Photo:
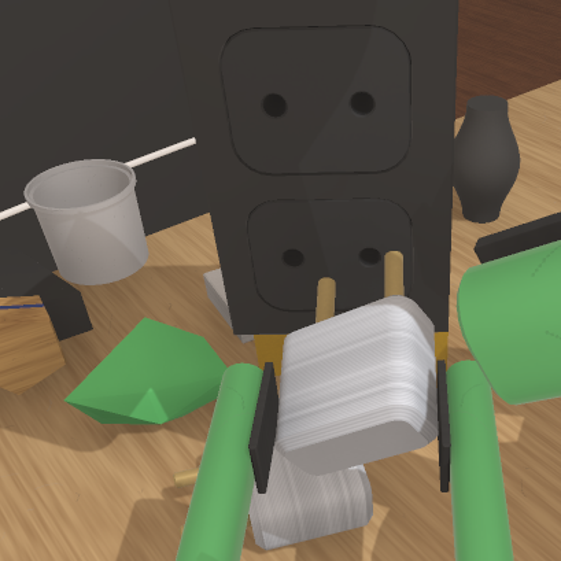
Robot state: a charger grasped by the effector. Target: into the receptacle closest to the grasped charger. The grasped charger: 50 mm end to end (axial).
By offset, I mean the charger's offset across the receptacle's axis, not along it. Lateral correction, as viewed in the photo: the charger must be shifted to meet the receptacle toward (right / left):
Left
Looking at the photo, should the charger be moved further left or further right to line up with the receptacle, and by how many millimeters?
Further left, 7 mm
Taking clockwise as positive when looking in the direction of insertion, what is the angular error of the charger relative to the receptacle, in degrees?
-28°
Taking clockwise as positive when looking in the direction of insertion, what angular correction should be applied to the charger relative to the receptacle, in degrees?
28°
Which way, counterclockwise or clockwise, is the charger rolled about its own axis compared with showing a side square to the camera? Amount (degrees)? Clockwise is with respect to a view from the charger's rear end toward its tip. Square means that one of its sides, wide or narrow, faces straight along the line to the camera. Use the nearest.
32° counterclockwise
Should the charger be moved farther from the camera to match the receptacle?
Yes
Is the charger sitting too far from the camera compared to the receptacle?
No
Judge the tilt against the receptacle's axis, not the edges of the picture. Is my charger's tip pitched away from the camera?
No.
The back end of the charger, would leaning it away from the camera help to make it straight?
No
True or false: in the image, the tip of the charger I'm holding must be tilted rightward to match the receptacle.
True
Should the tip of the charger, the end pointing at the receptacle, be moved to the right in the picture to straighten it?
Yes
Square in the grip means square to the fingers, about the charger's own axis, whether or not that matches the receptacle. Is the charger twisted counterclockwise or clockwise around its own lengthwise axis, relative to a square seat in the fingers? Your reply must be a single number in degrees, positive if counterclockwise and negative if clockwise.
28
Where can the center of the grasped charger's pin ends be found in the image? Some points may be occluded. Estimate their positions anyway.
(359, 269)
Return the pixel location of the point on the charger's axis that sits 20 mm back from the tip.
(358, 334)
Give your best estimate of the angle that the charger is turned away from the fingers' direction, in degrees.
15
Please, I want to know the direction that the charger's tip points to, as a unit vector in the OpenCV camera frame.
[0.00, -0.83, 0.56]
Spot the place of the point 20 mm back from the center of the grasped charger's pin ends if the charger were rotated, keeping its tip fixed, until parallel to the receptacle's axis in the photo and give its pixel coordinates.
(356, 318)
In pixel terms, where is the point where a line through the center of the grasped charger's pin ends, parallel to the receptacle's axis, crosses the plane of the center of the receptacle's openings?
(360, 256)
